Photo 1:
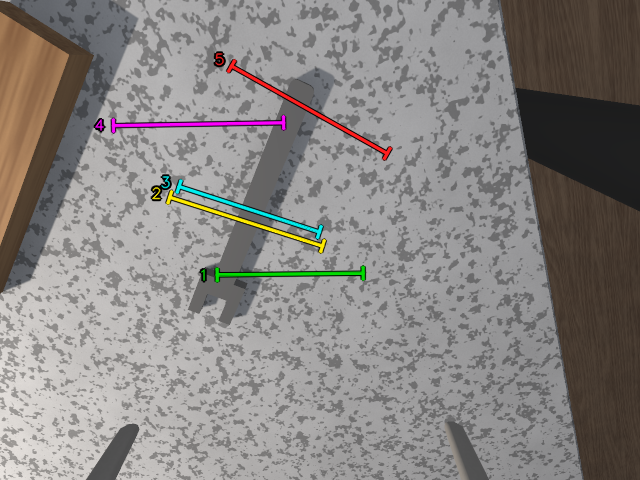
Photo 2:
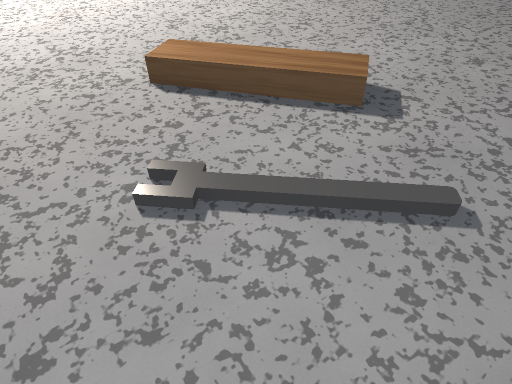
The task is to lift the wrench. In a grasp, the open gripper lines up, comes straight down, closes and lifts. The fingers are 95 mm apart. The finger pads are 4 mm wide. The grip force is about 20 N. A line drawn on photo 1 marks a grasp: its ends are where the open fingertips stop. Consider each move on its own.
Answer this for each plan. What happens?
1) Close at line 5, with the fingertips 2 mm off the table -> It's held firmly, and lifts cleanly.
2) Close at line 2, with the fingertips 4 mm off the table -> It's held firmly, and lifts cleanly.
